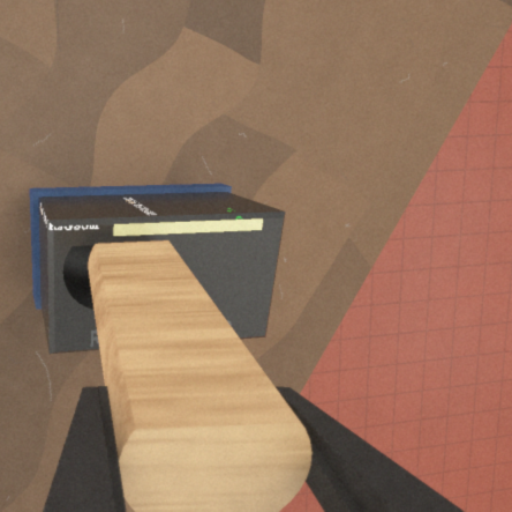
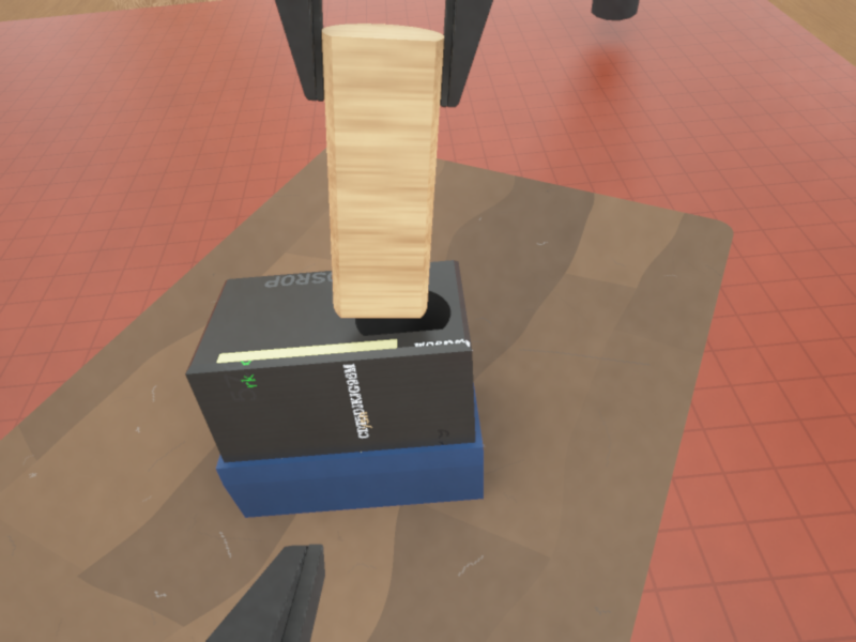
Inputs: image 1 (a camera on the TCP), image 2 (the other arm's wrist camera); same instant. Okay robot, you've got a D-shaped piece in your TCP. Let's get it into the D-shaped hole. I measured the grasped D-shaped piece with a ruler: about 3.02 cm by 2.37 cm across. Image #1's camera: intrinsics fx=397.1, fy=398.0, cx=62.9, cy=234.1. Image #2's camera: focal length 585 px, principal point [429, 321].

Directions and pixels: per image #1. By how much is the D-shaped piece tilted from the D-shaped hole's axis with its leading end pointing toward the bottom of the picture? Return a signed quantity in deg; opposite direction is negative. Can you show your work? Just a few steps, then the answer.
Leading end at [131, 265]
50 mm back along its center line: [167, 354]
If it were straight, that would be at [196, 343]
The difference has a component of 9.8 px toward the bottom of the picture
At about 3.9 px/mm, that's 9.8 / 3.9 = 2.5 mm
Its tail end leans asin(2.5 / 50) = 3° that way, so its leading end points toward the top of the picture
Answer: -3
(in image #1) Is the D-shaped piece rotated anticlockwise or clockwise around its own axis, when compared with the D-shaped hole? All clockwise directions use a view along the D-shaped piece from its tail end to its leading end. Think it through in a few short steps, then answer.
Across its leading end, its midline runs from [88, 267] to [175, 263]
Matched to the D-shaped hole, that would run from [88, 265] to [175, 265]
So it's rolled about 3° anticlockwise
Answer: Anticlockwise
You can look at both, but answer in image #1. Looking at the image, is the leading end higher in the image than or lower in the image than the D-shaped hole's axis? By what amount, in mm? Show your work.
Leading end at [131, 265], D-shaped hole at [106, 270]
Gap along the axis ≈ 9.2 mm
Pushed straight in, it lands at [124, 256]
Its miss has a component of 12.9 px toward the top of the picture
Scale that way ≈ 2.55 px/mm
Offset = 12.9 / 2.55 = 5.1 mm
Answer: 5.1 mm higher
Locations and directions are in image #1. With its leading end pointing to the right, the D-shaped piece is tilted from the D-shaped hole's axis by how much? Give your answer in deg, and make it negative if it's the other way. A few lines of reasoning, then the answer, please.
Leading end at [131, 265]
50 mm back along its center line: [167, 354]
If it were straight, that would be at [196, 343]
The difference has a component of 27.5 px to the left
At about 4.22 px/mm, that's 27.5 / 4.22 = 6.5 mm
Its tail end leans asin(6.5 / 50) = 7° that way, so its leading end points to the right
Answer: 7
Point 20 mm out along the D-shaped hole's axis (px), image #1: [121, 292]
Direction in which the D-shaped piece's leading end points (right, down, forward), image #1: [0.00, -0.33, 0.94]
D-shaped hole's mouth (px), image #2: [403, 314]
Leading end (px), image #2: [380, 302]
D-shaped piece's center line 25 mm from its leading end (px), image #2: [381, 232]
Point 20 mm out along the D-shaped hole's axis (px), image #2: [396, 264]
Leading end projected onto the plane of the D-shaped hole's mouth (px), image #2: [383, 325]
